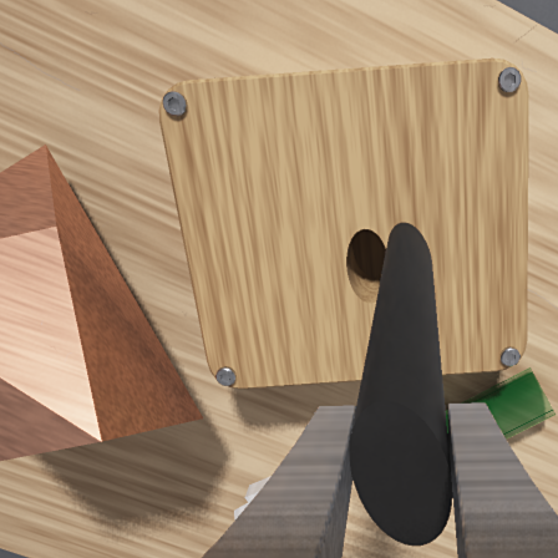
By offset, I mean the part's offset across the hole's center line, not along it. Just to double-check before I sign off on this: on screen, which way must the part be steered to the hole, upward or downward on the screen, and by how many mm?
Downward, 3.5 mm

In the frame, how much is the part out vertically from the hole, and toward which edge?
3.5 mm, toward the top edge

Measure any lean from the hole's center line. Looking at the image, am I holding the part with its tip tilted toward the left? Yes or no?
No

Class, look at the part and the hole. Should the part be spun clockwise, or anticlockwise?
clockwise

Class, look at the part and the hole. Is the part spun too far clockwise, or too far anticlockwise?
anticlockwise

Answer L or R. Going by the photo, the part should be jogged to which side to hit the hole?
L

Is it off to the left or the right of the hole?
right

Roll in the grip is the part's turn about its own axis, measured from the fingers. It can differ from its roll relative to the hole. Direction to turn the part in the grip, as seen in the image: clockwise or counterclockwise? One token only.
clockwise
